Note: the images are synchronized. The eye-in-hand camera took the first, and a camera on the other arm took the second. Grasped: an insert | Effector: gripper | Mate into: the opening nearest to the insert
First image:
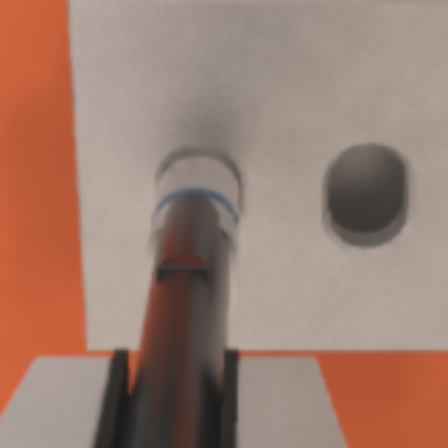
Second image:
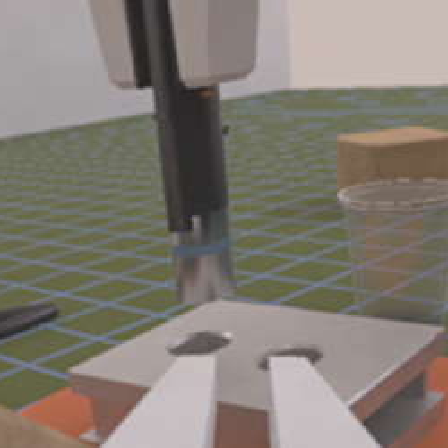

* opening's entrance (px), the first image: [200, 200]
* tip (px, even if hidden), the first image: [199, 206]
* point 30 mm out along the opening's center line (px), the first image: [190, 306]
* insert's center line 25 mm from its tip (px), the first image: [189, 300]
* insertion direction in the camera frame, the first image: [0.00, -0.33, 0.95]
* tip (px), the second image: [207, 295]
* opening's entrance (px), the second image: [200, 343]
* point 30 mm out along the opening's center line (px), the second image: [186, 213]
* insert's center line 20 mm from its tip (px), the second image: [198, 208]
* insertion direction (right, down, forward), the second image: [0.08, 0.92, 0.39]
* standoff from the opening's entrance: 10.5 mm
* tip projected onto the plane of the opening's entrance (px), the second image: [211, 337]
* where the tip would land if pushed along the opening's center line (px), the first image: [202, 175]
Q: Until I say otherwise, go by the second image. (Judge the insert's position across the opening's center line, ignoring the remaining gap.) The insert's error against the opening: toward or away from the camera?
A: Away
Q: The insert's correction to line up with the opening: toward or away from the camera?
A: Toward
